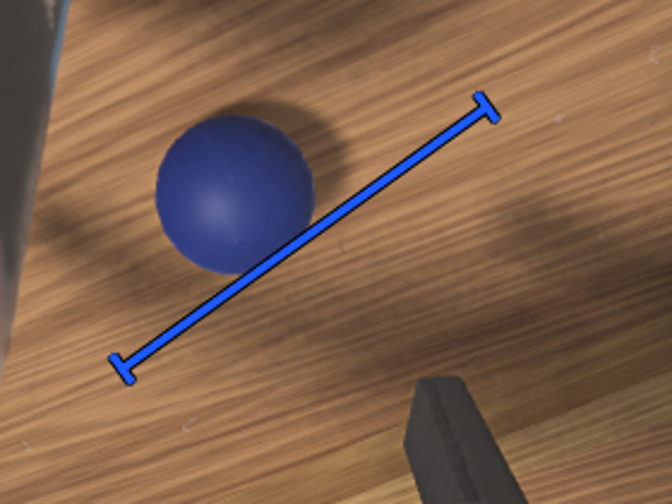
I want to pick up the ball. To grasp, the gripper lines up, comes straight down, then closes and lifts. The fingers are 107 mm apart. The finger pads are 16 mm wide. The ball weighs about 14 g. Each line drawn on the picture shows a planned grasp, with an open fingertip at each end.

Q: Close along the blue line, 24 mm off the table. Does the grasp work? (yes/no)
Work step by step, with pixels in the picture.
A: Open fingertips: (122, 369) and (486, 107)
Way in: clear.
The fingers overlap it by 10 mm from their tips.
They meet a corner or a slope.
That's too steep for friction to hold.
Answer: no
